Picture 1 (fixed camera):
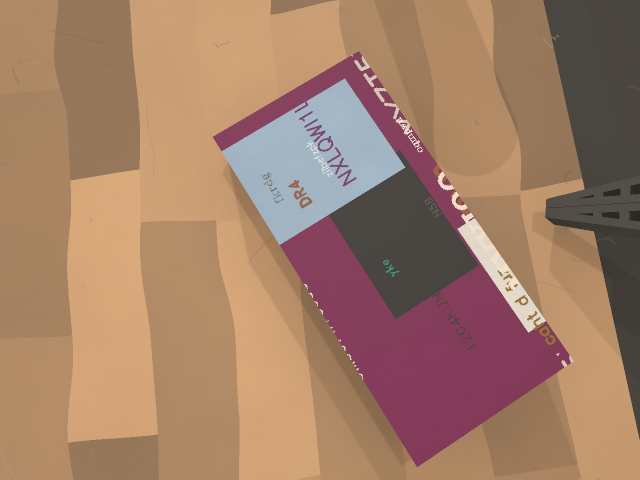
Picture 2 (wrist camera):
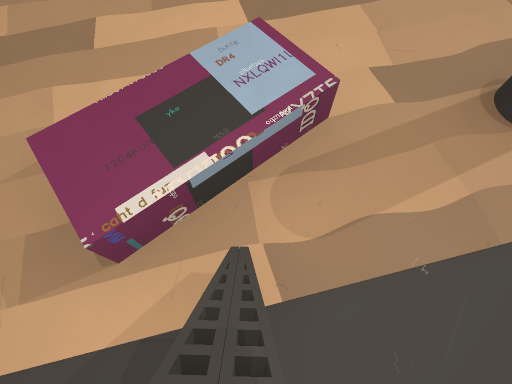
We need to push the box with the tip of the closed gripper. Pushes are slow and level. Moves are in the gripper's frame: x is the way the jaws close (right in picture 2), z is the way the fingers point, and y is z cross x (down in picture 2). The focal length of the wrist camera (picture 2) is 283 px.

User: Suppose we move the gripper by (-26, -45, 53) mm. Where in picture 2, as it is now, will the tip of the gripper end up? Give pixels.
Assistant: (201, 137)

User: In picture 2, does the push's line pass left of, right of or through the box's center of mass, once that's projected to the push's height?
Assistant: Through it

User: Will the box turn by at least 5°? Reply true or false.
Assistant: false
